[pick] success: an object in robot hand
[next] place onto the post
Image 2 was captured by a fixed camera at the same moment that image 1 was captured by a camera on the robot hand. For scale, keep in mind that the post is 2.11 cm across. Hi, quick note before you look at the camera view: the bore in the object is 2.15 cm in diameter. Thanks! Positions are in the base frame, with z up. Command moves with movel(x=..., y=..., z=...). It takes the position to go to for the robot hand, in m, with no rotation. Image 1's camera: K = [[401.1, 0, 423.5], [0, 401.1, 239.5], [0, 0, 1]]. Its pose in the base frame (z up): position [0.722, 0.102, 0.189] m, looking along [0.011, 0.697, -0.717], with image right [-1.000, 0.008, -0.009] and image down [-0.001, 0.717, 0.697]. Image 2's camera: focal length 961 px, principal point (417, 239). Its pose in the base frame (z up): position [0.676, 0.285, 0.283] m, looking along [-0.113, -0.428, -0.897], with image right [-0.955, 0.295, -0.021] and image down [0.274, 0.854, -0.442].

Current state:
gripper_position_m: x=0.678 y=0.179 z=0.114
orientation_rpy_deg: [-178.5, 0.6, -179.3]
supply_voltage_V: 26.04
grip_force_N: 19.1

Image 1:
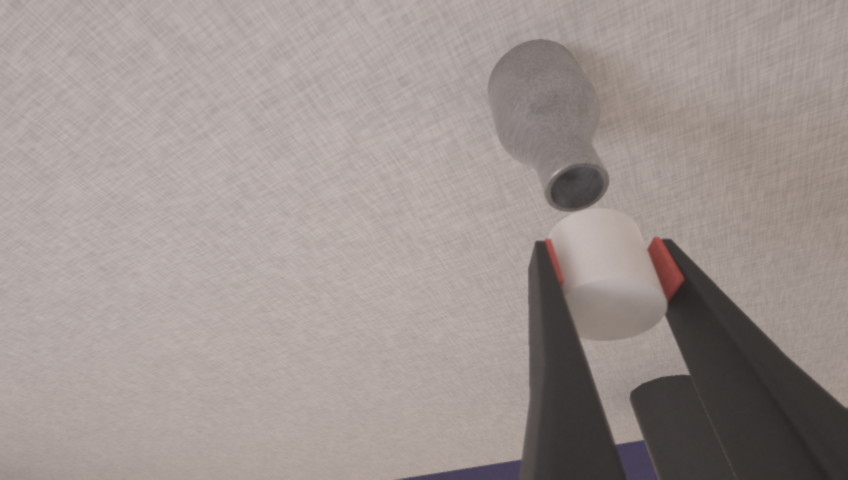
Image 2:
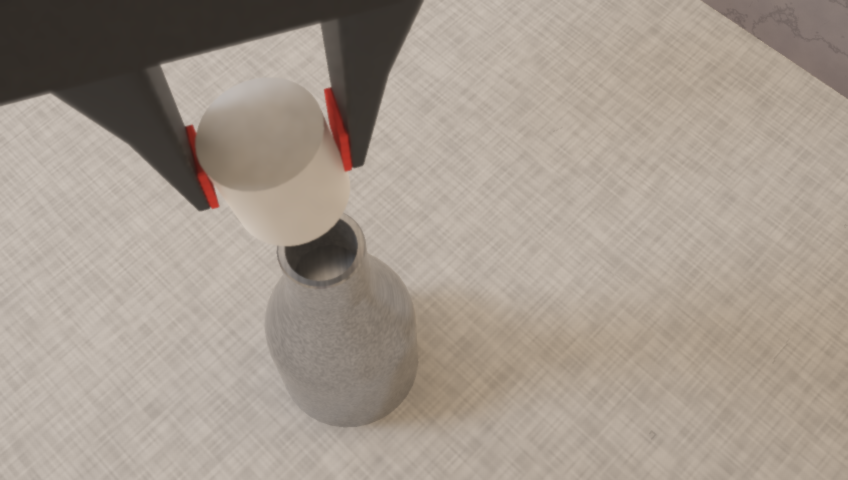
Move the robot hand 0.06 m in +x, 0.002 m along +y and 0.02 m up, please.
movel(x=0.738, y=0.181, z=0.134)
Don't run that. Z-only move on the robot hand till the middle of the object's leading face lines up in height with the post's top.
movel(x=0.678, y=0.179, z=0.088)
